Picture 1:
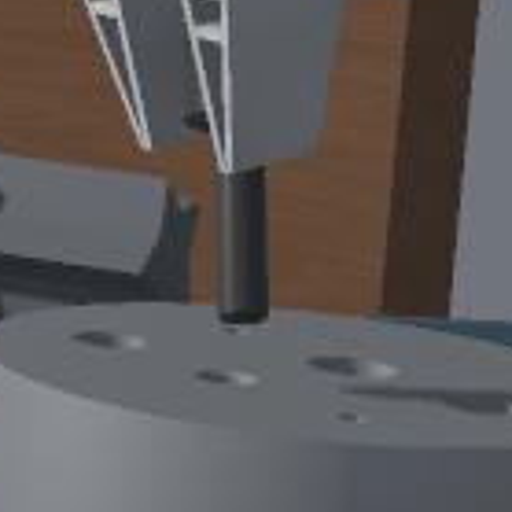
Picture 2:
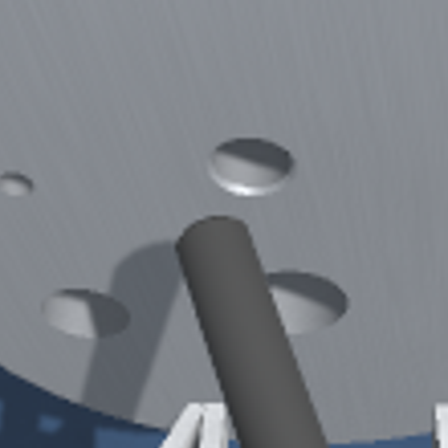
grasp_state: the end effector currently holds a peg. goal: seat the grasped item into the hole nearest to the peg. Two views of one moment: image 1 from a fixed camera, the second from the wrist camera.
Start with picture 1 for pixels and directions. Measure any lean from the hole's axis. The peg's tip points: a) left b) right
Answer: b
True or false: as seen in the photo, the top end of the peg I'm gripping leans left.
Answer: True
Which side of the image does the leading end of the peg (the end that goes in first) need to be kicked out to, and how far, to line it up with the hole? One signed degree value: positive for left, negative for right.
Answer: 7°
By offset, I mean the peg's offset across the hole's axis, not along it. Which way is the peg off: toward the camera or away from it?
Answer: Toward the camera, 3.7 mm.
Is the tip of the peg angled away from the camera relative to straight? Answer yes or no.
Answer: no
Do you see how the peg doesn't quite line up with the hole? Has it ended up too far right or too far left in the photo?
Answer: It's ended up too far right.
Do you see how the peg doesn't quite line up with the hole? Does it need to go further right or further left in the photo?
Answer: It needs to go further left.
